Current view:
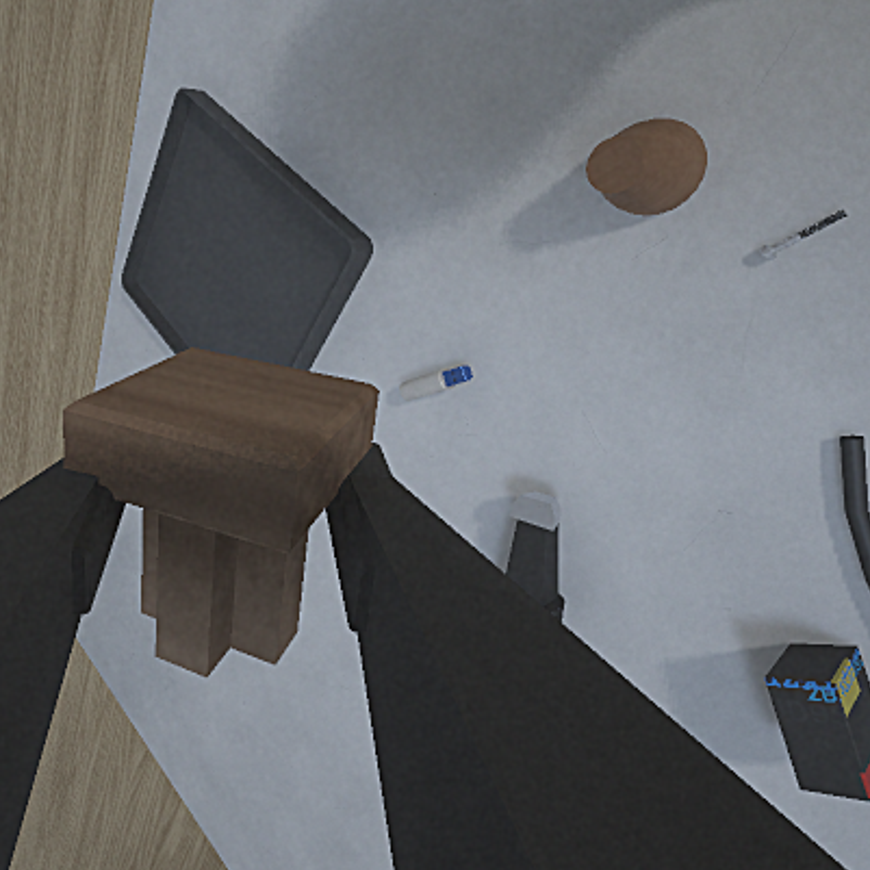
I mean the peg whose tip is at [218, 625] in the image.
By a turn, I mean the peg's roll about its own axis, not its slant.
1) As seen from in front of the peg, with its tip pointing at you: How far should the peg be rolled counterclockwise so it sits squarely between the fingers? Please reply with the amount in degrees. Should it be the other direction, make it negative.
-25
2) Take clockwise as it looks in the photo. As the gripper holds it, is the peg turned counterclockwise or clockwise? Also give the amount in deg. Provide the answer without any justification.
clockwise, 25 degrees
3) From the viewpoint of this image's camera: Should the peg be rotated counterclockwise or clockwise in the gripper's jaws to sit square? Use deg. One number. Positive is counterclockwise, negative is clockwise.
25
